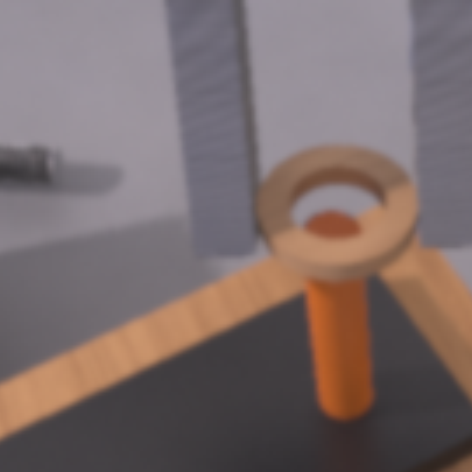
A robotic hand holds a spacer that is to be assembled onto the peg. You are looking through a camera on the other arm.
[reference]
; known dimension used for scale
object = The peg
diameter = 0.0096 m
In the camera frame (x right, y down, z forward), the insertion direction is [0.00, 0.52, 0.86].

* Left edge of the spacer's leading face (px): (258,225)
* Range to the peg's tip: 21.8 cm
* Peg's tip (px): (330,231)
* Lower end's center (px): (338,220)
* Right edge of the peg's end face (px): (356,229)
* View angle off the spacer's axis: 42°
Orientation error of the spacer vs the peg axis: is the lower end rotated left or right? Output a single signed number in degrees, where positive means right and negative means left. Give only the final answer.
-2
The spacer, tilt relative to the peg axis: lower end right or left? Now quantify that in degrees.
Left, 2°
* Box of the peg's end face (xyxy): [304, 211, 356, 252]
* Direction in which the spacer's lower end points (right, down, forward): [-0.02, 0.57, 0.82]
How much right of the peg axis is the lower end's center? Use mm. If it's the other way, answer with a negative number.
1.3
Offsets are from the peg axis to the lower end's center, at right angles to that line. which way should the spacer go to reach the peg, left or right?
left
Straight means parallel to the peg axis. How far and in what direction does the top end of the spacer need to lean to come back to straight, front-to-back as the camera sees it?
3° toward the camera
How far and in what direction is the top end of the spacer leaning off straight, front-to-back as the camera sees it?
3° away from the camera
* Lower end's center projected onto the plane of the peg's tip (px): (338,224)
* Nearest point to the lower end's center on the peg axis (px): (330,227)
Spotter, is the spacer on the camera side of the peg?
No
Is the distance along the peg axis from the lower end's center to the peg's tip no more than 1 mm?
Yes
